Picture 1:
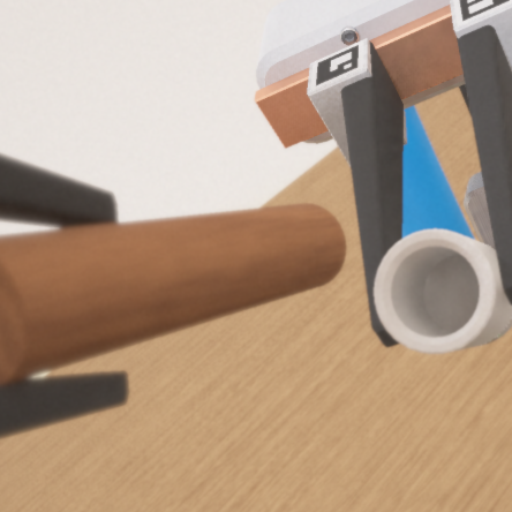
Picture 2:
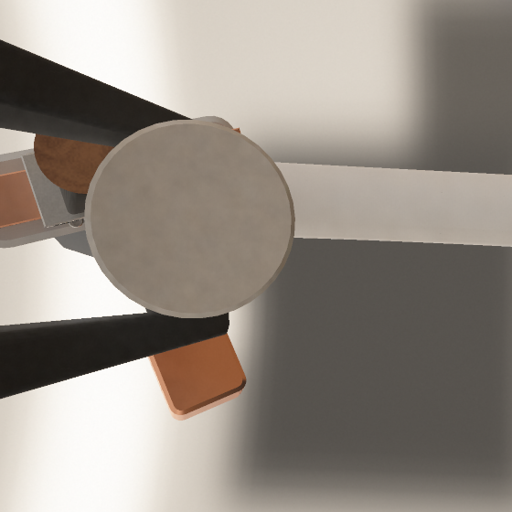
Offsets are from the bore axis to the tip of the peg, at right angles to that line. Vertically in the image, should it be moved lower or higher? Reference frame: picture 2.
Lower

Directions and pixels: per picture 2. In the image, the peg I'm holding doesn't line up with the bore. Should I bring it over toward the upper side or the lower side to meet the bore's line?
lower

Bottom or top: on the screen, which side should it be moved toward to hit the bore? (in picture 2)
bottom

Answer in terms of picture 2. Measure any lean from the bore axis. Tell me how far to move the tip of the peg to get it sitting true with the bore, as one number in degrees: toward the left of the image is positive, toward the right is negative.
-7°

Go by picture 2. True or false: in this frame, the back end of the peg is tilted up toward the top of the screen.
True

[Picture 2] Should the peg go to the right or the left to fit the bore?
It should go to the right.
